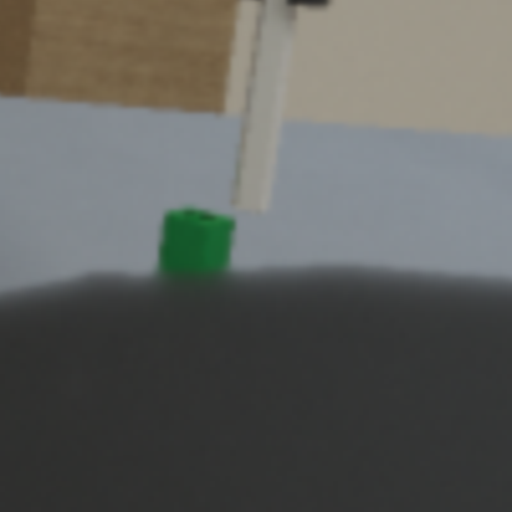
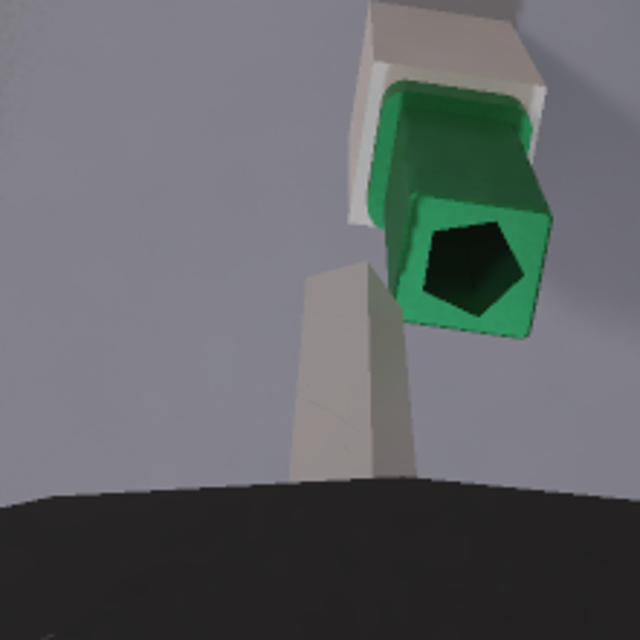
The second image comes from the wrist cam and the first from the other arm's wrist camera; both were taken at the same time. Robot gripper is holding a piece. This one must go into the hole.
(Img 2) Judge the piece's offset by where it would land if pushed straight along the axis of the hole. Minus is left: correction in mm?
12.3 mm
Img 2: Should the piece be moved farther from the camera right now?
No
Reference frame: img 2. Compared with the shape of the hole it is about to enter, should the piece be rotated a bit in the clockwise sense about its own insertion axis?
Yes
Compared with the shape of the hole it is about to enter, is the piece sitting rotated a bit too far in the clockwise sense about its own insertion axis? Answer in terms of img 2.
No
